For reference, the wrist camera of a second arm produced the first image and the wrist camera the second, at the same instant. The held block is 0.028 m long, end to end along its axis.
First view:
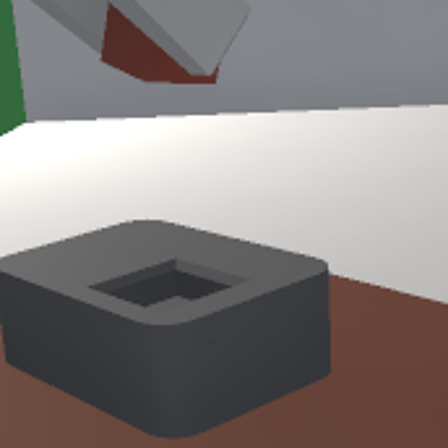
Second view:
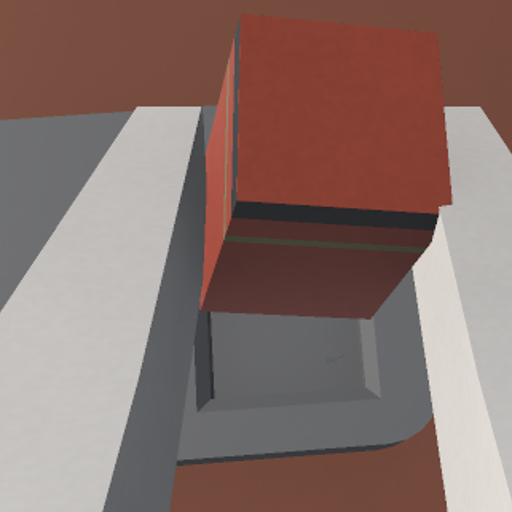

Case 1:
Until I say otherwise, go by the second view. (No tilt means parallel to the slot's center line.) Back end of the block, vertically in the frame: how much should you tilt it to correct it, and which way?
9°, down
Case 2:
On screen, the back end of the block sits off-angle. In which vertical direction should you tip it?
Down
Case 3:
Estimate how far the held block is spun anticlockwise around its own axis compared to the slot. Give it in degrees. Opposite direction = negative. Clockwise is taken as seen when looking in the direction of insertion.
-4
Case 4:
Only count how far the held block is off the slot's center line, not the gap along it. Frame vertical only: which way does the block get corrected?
Toward the bottom
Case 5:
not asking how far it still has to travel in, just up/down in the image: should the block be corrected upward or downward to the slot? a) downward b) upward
a
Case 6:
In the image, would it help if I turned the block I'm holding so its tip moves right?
Yes
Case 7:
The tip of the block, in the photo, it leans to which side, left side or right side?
left
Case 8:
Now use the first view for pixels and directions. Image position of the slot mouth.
(168, 283)
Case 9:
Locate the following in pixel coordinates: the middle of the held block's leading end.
(157, 72)
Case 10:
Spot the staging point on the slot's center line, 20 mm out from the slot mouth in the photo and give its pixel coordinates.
(161, 198)
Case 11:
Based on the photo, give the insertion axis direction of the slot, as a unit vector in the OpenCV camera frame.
[0.09, 0.94, 0.33]
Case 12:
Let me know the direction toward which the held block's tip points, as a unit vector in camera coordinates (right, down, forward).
[-0.15, 0.90, 0.40]
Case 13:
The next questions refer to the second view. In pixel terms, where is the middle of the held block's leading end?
(285, 235)
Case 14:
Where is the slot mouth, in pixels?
(283, 313)
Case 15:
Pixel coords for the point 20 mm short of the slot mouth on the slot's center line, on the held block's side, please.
(280, 289)
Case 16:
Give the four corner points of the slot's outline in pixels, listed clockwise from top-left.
(203, 244), (352, 233), (366, 385), (209, 397)
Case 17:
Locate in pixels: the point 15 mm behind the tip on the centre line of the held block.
(313, 176)
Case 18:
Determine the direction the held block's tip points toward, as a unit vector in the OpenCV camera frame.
[-0.19, 0.46, 0.86]
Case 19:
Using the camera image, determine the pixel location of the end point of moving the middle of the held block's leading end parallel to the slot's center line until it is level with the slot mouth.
(291, 307)
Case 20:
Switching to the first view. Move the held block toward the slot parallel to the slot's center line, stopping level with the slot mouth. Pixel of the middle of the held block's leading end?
(174, 283)
